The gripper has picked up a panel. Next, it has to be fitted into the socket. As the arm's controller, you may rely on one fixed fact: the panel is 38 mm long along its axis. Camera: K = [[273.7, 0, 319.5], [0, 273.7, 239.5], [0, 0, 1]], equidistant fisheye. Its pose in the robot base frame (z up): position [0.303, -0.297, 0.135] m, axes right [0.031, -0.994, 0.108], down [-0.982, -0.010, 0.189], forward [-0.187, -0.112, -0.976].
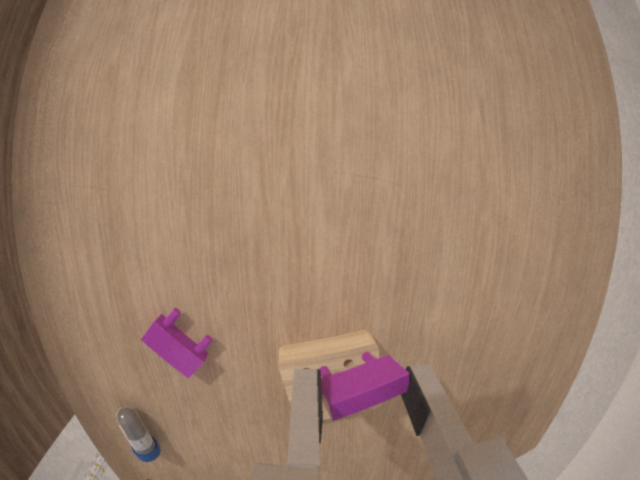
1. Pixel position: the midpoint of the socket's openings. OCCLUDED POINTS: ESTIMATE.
(327, 367)
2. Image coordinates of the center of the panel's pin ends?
(344, 362)
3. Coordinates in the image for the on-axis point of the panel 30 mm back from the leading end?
(365, 389)
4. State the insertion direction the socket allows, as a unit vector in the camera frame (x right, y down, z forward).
[-0.11, -0.19, 0.98]
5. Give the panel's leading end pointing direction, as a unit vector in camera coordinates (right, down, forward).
[-0.28, -0.10, 0.95]
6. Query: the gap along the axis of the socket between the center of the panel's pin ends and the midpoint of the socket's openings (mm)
8 mm
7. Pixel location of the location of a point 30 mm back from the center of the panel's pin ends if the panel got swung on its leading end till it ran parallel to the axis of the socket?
(355, 394)
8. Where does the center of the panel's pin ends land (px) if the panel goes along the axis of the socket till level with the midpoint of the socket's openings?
(342, 355)
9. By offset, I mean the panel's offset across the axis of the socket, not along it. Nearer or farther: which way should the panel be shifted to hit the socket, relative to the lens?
Farther
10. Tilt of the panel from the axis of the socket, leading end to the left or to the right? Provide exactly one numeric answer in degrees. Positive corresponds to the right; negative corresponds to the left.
-11.0
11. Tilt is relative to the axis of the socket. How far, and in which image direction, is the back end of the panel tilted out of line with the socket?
11.0° to the right
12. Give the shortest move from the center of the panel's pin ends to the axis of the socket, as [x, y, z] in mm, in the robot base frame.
[-9.8, 9.2, 0.0]
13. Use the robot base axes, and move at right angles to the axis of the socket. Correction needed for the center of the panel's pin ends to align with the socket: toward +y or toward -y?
+y
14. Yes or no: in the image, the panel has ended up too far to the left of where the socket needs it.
No
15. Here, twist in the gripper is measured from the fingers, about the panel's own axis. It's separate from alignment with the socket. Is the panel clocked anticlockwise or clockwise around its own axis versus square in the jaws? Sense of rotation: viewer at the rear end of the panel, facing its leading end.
Anticlockwise
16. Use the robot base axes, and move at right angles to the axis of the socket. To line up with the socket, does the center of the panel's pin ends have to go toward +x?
No
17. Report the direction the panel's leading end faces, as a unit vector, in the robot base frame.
[-0.09, 0.17, -0.98]
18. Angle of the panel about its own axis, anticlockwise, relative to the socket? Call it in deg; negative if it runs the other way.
-0.1
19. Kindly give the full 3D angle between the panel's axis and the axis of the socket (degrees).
11.4 degrees
